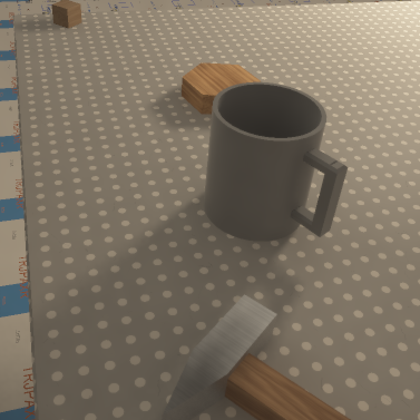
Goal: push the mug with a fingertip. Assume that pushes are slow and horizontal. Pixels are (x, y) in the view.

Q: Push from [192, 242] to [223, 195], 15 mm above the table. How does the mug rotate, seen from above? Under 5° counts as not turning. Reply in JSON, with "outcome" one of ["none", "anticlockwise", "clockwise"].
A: {"outcome": "clockwise"}
